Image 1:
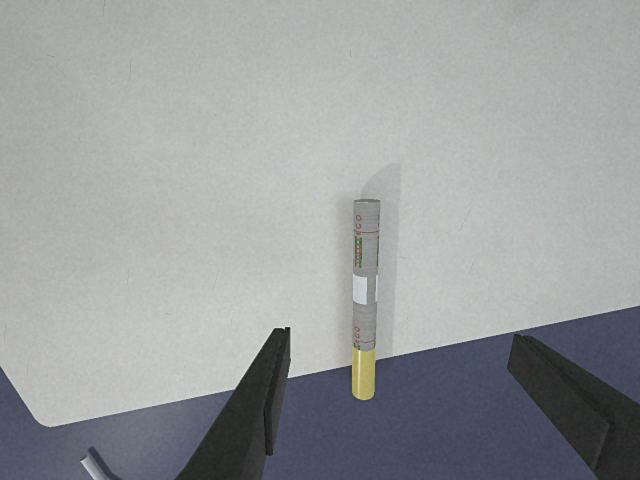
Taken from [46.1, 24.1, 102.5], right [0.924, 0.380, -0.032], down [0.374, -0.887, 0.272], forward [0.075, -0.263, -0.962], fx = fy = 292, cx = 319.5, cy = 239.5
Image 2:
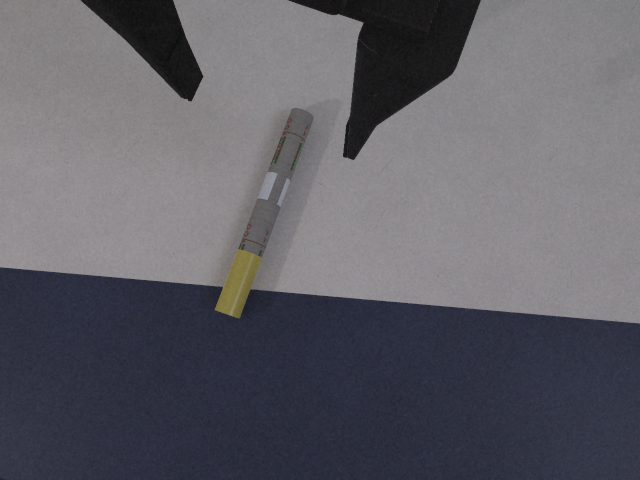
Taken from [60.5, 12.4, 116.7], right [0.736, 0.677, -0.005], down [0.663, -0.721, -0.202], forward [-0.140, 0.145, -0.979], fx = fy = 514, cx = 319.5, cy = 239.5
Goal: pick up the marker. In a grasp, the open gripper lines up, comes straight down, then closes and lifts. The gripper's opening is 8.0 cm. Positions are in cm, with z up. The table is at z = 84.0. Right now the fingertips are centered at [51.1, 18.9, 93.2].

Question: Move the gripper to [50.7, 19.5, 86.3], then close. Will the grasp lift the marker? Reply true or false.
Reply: false

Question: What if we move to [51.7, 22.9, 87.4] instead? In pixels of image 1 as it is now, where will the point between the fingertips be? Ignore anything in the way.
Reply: [418, 221]

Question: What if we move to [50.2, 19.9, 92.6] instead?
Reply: [385, 306]
